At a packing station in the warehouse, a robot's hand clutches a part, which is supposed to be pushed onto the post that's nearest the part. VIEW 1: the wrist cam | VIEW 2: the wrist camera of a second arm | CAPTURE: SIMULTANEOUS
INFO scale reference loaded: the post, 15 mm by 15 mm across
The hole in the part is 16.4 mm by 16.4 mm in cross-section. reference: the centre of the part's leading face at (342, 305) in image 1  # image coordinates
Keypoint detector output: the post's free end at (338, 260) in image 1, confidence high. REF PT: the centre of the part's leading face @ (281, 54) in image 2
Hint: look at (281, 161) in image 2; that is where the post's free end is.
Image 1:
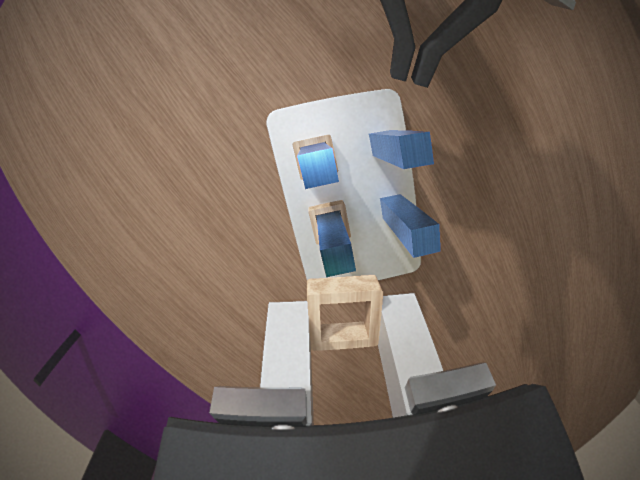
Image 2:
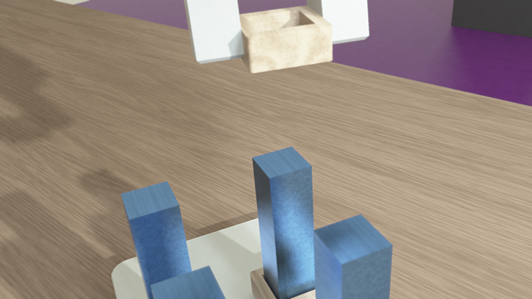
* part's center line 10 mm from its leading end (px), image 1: (345, 322)
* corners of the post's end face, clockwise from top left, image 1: (319, 250), (351, 243), (356, 271), (326, 277)
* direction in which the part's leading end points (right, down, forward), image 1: [-0.04, -0.37, 0.93]
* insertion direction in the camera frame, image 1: [-0.04, -0.37, 0.93]
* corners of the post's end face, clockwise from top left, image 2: (252, 157), (291, 146), (311, 165), (269, 178)
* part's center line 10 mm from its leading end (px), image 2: (279, 21)
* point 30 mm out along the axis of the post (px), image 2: (275, 76)
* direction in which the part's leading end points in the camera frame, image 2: [0.07, 0.87, 0.49]
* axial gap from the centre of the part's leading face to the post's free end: 36.9 mm
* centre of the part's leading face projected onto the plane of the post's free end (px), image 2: (288, 160)
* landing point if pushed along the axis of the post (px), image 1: (333, 260)

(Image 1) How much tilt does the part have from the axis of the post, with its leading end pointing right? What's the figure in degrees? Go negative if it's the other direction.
0

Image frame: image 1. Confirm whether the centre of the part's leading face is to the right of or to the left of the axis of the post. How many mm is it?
left, 2.1 mm

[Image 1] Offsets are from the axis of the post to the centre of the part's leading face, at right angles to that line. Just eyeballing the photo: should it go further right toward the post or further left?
It should go further right.

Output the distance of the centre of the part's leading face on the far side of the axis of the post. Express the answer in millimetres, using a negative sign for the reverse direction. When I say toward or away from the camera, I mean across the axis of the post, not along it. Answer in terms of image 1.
-0.7

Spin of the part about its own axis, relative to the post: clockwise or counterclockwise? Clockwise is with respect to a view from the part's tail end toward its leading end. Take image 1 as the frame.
clockwise

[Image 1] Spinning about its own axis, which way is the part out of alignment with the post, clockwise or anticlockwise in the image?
It's out clockwise.
